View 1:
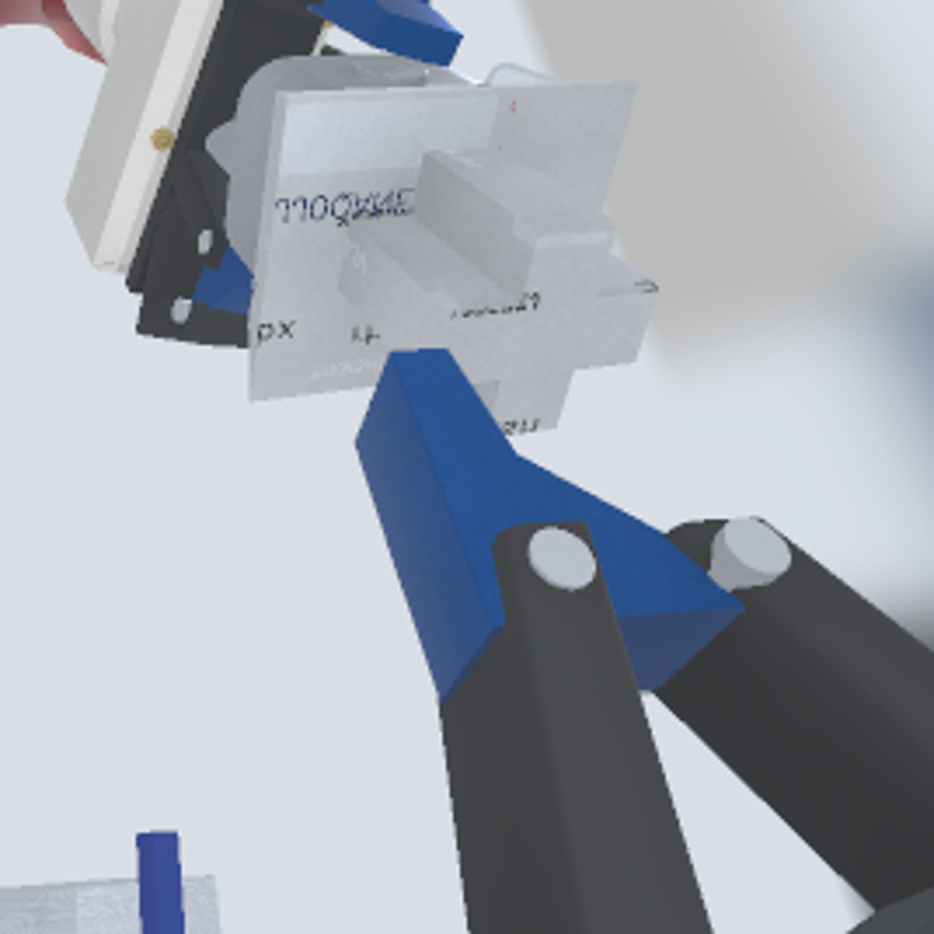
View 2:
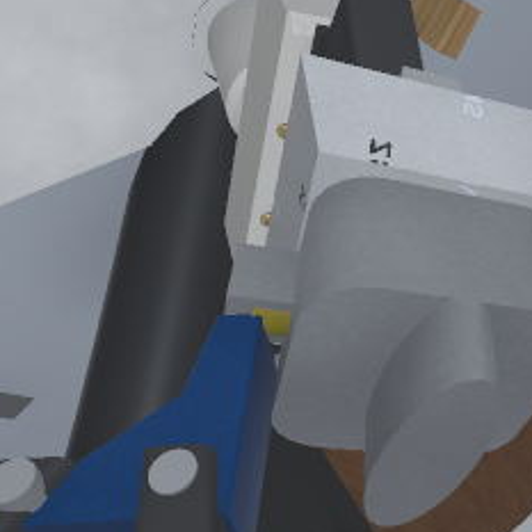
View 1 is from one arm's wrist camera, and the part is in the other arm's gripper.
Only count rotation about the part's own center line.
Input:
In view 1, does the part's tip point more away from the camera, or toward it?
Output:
toward
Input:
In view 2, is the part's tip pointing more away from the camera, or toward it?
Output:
away
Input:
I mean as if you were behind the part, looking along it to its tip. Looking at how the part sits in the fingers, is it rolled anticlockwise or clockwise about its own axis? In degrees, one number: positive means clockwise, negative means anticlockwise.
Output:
16
